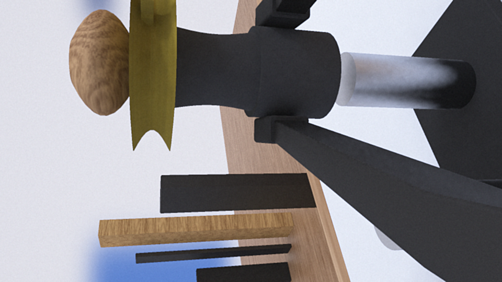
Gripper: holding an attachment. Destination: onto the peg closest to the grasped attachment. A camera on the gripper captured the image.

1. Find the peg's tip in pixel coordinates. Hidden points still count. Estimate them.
[342, 79]
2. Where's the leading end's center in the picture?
[321, 76]
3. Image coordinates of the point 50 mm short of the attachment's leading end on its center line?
[164, 67]
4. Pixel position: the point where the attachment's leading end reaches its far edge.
[305, 75]
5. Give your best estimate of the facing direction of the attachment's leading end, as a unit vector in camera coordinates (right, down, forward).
[0.97, 0.01, 0.25]
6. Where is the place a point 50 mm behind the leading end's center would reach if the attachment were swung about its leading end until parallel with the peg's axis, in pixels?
[164, 67]
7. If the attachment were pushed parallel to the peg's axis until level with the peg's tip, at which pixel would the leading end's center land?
[347, 77]
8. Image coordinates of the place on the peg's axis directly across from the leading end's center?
[317, 78]
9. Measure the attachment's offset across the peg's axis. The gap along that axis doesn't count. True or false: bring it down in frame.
True
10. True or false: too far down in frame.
False
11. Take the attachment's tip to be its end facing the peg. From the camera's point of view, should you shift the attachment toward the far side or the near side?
The far side
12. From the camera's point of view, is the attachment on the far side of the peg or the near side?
The near side
